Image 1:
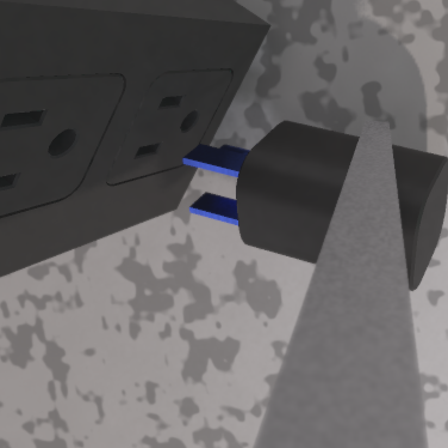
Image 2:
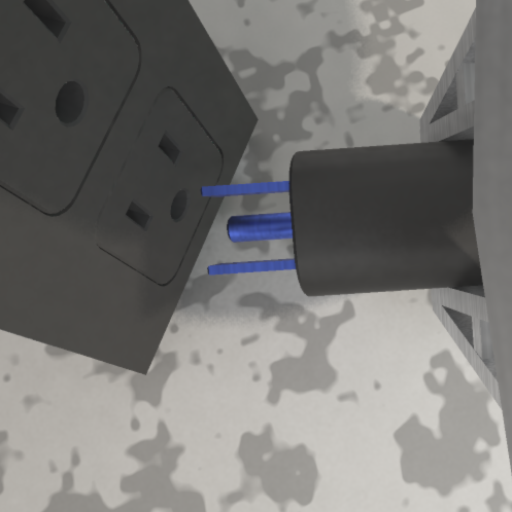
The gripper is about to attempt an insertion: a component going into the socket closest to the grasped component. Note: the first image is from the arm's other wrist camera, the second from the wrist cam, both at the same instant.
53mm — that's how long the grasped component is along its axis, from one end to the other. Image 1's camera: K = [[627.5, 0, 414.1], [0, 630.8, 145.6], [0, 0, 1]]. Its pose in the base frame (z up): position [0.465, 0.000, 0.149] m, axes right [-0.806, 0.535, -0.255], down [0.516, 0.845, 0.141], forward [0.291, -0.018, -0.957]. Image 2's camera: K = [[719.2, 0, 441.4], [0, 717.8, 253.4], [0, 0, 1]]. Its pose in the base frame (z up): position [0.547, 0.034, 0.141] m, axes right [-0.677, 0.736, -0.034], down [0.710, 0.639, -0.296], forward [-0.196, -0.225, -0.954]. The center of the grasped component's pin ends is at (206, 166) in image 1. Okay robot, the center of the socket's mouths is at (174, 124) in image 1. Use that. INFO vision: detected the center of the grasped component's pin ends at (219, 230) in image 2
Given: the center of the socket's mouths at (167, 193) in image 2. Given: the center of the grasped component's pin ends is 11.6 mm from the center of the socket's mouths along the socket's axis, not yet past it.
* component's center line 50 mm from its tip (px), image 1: (418, 219)
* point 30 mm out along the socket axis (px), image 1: (279, 199)
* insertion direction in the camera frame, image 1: [-0.82, -0.55, 0.14]
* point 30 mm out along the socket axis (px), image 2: (327, 241)
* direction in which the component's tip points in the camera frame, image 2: [-1.00, 0.07, 0.01]
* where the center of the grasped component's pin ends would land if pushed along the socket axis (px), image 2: (158, 211)
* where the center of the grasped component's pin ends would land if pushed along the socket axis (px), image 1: (167, 137)
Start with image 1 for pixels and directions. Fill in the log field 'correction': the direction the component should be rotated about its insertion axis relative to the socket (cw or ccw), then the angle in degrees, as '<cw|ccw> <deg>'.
cw 20
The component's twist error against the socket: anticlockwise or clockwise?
The twist error is anticlockwise.
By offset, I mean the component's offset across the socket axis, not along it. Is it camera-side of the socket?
No.
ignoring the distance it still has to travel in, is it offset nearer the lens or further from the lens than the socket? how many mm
further from the lens, 1 mm
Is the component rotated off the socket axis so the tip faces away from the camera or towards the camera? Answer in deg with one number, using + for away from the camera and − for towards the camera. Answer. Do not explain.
10
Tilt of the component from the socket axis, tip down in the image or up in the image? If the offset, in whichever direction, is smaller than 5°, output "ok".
down
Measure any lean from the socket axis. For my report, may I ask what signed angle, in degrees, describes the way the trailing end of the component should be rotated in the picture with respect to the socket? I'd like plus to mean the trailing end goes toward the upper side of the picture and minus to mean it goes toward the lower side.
-19°
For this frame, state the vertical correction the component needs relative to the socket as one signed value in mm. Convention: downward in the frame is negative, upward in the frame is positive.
+3 mm
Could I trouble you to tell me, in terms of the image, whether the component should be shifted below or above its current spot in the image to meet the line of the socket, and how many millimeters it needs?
Above, 3 mm
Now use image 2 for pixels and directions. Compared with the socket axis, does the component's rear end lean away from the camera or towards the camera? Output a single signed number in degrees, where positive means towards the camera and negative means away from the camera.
-5
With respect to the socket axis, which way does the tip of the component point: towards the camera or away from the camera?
towards
